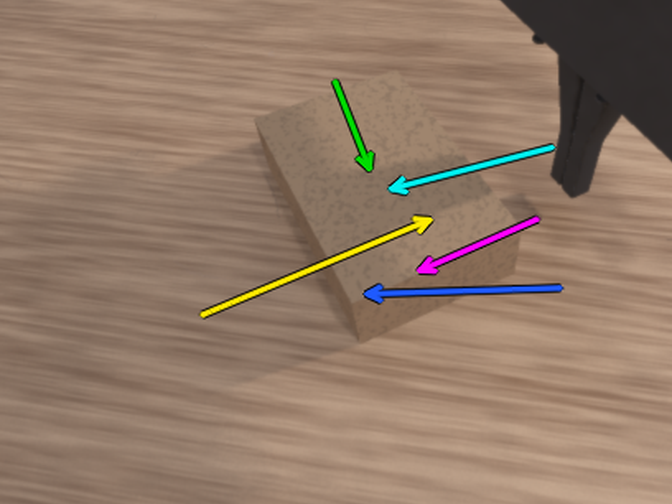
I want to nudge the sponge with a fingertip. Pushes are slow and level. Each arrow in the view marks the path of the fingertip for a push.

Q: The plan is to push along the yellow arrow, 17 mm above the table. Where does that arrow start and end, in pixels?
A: From (202, 314) to (429, 220)

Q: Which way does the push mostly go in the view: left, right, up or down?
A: right

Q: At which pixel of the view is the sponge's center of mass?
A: (380, 193)

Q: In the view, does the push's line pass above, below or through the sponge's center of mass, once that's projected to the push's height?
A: Below it

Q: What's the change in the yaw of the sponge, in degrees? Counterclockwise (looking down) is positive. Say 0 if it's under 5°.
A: 32
